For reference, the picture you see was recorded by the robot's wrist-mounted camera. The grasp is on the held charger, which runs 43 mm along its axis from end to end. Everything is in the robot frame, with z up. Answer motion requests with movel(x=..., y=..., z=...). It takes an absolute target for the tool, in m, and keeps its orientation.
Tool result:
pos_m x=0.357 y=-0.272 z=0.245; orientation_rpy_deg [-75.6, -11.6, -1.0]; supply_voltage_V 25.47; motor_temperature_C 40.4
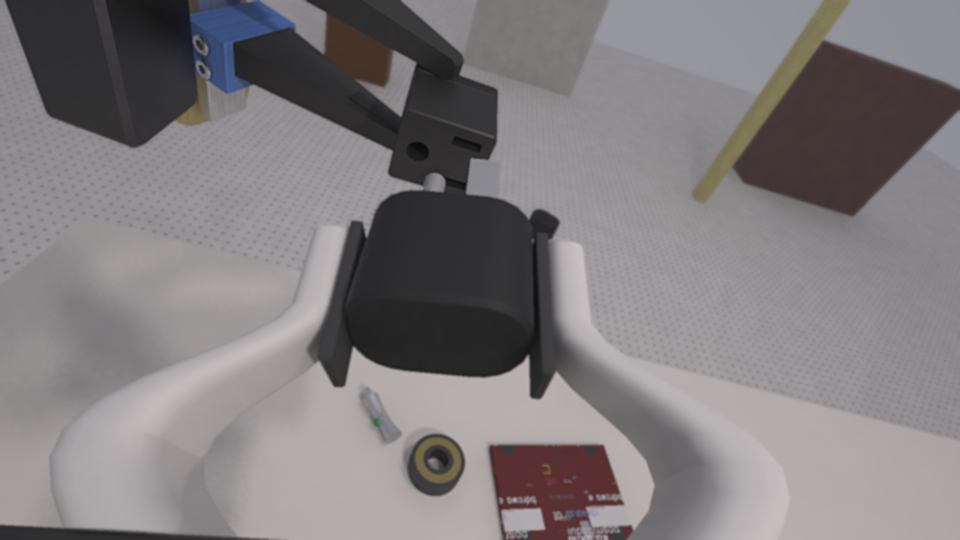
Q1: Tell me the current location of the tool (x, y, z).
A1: x=0.357 y=-0.272 z=0.245
